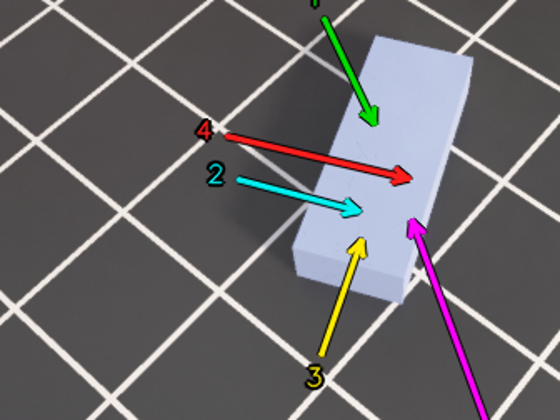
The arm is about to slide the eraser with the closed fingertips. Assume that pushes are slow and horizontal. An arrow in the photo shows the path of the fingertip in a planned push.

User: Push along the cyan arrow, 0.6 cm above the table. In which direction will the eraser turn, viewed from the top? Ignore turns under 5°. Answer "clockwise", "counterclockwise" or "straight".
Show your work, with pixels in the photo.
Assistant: The push goes from (238, 179) to (358, 211).
In the photo, it goes mostly right.
The center of mass is at (388, 162).
The push's line passes below the center of mass.
Pushing right, below the center of mass, turns it counterclockwise.
Answer: counterclockwise
